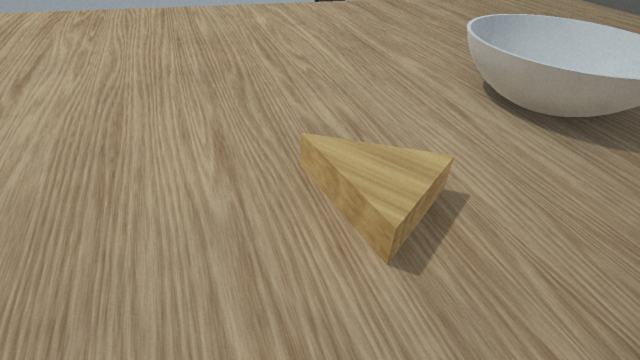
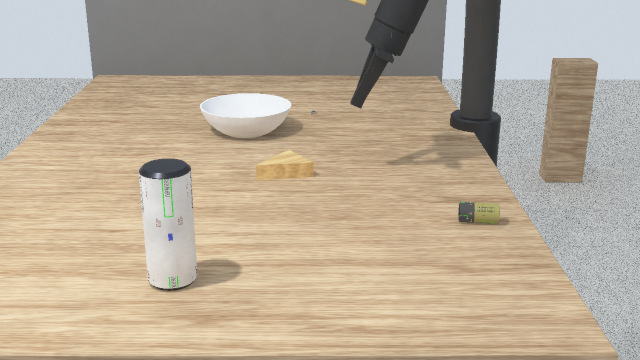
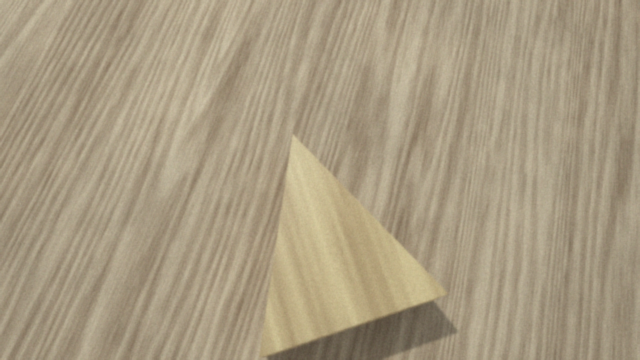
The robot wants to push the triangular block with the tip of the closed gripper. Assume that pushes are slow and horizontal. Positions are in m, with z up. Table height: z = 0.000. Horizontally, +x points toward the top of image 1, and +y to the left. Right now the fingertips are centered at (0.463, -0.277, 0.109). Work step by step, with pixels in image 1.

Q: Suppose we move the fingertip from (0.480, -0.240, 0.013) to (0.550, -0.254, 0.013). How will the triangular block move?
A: Center of mass: (377, 184)
Path: (373, 329) to (386, 197)
Looking along the push, its line passes 0.005 m right of the center of mass.
Pushing on the right turns it counterclockwise.
Answer: It slides, and turns counterclockwise by about 30° (seen from above).
